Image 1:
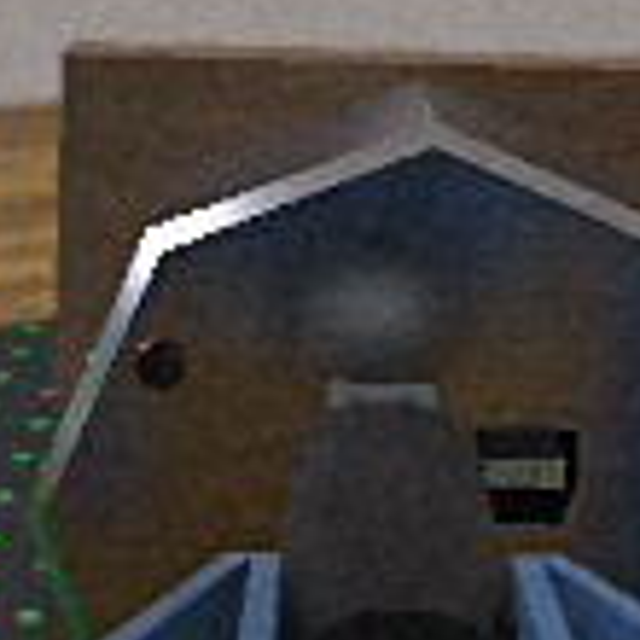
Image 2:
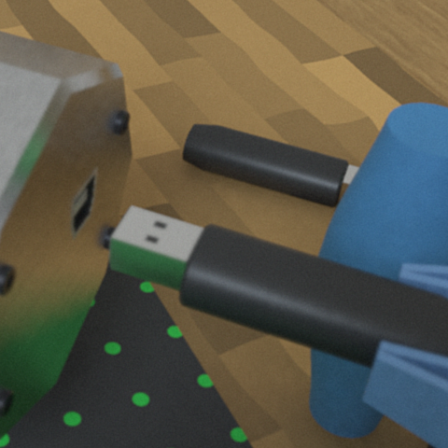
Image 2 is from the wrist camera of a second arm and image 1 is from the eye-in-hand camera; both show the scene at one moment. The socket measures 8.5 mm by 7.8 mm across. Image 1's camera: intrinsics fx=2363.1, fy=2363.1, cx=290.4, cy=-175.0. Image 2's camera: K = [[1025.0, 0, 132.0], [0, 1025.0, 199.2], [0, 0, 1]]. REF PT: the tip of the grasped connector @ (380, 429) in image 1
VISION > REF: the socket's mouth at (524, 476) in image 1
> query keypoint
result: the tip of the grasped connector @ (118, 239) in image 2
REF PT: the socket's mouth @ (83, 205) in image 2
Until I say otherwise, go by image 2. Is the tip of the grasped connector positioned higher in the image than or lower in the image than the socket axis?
Lower

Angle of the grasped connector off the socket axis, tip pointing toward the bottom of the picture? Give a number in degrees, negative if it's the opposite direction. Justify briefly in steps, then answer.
Tip at (118, 239)
30 mm back along its center line: (312, 301)
If it were straight, that would be at (312, 301)
The difference has a component of 0.0 px toward the top of the picture
At about 7.0 px/mm, that's 0.0 / 7.0 = 0.0 mm
Its back end leans asin(0.0 / 30) = 0° that way
Final answer: 0

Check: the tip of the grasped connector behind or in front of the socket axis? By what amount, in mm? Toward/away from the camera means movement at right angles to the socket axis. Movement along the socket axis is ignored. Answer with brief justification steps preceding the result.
Image 2: tip at (118, 239), socket at (83, 205)
Image 1: tip at (380, 429), socket at (524, 476)
Let g be the gap along the axis, d the offset away from image 2's camera, and s the offset downward in image 2
s ≈ 3.3 mm
In image 2 it looks 6.5 mm out along the axis: 0.96 g + 0.28 d = 6.5
In image 1 it looks -6.1 mm out along the axis: 0.28 g + 0.82 d + 0.49 s = -6.1
Solving: g = 10.6 mm, d = -13.0 mm
Final answer: 13.0 mm in front
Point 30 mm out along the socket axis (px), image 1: (560, 601)
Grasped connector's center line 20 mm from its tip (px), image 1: (386, 507)
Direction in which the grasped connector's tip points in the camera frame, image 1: [0.02, -0.01, 1.00]
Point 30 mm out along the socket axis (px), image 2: (257, 260)
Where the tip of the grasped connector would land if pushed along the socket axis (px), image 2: (54, 218)
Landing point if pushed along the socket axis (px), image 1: (377, 395)
